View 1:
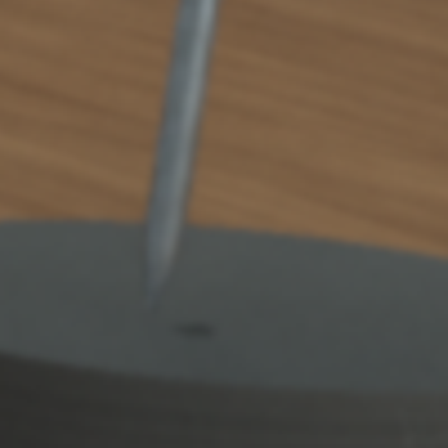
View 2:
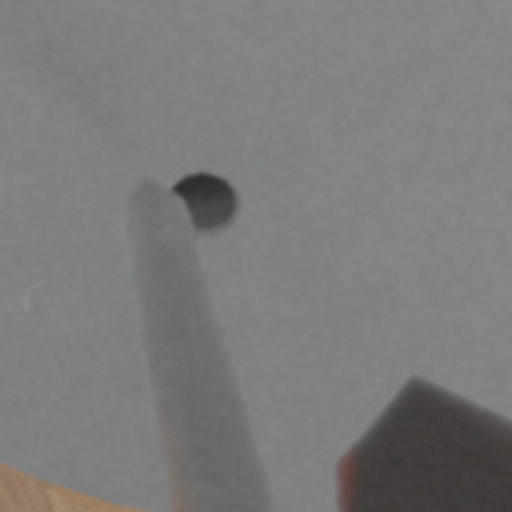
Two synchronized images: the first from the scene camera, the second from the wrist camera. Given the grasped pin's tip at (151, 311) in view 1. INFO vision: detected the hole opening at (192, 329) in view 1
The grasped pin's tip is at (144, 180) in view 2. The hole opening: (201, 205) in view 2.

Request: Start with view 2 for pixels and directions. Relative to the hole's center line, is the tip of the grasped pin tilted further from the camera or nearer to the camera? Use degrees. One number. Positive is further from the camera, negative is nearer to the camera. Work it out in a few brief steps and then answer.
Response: If it were straight, the grasped pin would be seen about 36° from end-on
It's seen about 23° from end-on
Its back end leans 36 - 23 = 13° nearer to the camera, so its tip points further from the camera
Answer: 13

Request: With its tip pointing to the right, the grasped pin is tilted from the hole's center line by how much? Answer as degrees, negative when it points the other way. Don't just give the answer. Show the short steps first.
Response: Tip at (144, 180)
30 mm back along its center line: (191, 375)
If it were straight, that would be at (109, 480)
The difference has a component of 72.4 px to the right
At about 16.98 px/mm, that's 72.4 / 16.98 = 4.3 mm
Its back end leans asin(4.3 / 30) = 8° that way, so its tip points to the left
Answer: -8

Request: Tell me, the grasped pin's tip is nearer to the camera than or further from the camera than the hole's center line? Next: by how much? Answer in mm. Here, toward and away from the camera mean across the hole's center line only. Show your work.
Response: View 2: tip at (144, 180), hole at (201, 205)
View 1: tip at (151, 311), hole at (192, 329)
Let g be the gap along the axis, d the offset away from view 2's camera, and s the offset to the right in view 2
s ≈ -4.6 mm
In view 2 it looks -1.7 mm out along the axis: 0.6 g + 0.8 d + 0.02 s = -1.7
In view 1 it looks 1.8 mm out along the axis: 0.98 g - 0.19 d + 0.05 s = 1.8
Solving: g = 1.5 mm, d = -3.1 mm
Answer: Nearer, 3.1 mm
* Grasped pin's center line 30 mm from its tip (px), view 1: (186, 86)
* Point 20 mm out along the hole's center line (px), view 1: (202, 178)
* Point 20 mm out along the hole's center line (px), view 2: (190, 386)
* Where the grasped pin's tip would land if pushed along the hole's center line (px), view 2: (145, 169)
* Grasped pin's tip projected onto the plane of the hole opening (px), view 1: (151, 322)

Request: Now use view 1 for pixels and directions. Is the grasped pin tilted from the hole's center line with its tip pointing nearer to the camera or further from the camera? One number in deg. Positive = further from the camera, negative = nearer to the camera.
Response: -16

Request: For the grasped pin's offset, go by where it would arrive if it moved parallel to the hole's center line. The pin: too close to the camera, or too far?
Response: Too far

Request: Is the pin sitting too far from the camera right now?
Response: Yes
